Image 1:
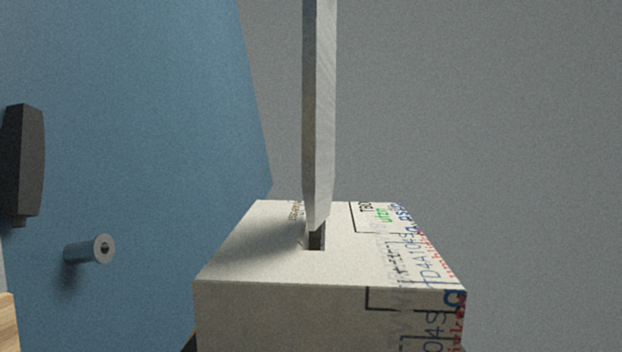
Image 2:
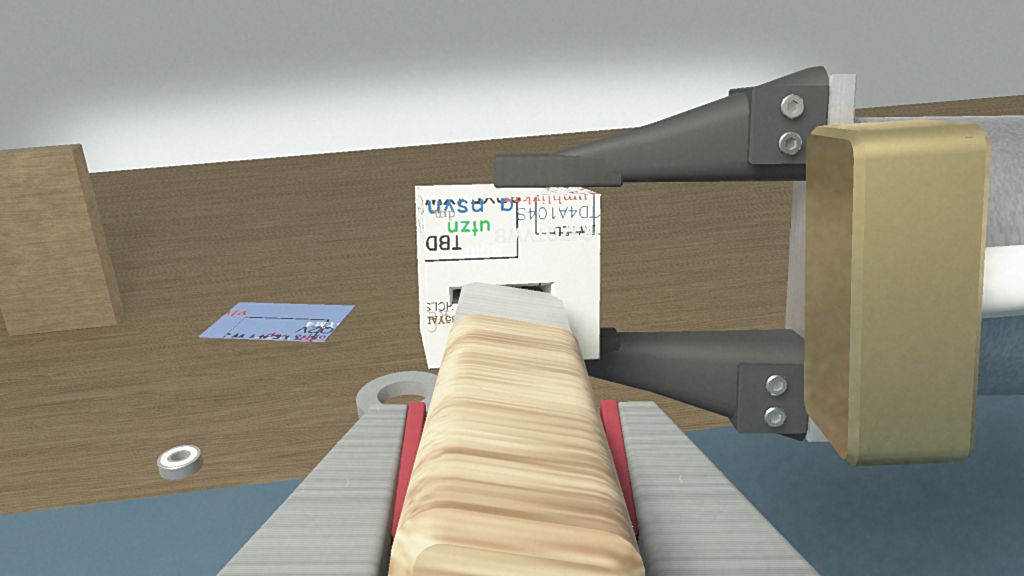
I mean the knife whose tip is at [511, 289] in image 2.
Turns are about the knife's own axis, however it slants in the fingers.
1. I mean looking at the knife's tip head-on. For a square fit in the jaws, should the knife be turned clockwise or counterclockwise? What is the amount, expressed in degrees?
clockwise, 10°
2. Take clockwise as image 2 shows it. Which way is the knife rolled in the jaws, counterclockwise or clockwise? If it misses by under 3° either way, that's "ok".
clockwise
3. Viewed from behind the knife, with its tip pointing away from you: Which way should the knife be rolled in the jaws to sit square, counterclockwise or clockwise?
counterclockwise
